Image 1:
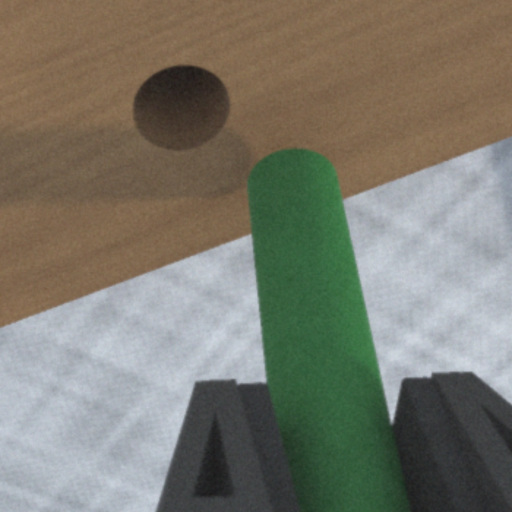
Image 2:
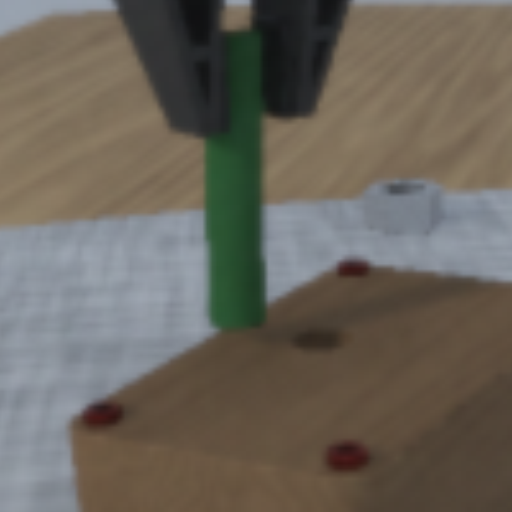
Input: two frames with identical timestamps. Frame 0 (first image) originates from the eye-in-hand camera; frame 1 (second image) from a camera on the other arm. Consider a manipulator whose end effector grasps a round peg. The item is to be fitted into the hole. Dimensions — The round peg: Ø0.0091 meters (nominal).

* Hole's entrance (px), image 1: [181, 108]
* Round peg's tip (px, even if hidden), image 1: [291, 180]
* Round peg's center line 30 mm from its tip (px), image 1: [328, 417]
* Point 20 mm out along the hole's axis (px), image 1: [207, 224]
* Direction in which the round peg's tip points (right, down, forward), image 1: [0.08, -0.61, 0.79]
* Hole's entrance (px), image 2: [321, 339]
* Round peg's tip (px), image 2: [237, 324]
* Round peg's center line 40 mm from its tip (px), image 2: [232, 68]
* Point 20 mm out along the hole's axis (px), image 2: [315, 217]
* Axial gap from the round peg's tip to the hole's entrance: 3.8 mm
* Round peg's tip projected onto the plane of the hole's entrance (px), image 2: [239, 347]
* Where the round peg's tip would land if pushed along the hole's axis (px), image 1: [284, 161]
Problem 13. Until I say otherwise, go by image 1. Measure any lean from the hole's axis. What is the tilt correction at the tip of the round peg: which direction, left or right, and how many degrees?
Left, 6.7°
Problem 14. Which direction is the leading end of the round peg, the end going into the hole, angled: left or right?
right
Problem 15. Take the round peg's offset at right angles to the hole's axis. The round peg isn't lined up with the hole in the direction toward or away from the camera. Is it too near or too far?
Too far
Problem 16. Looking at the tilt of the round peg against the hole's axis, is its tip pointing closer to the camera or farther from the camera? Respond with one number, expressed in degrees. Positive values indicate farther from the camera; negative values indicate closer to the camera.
-2.7
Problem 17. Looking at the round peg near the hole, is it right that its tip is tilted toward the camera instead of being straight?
Yes
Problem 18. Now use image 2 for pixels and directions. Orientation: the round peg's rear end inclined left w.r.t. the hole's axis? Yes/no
No
